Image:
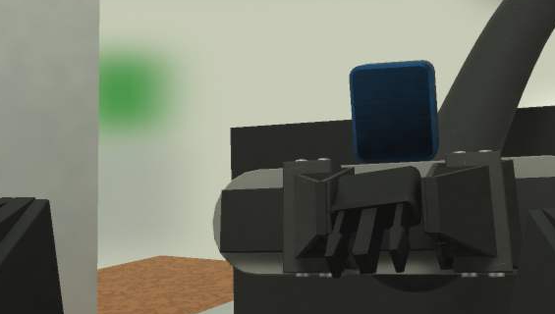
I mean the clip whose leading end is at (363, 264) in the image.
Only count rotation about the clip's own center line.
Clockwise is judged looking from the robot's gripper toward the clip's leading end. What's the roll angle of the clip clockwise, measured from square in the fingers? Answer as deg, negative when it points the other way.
8
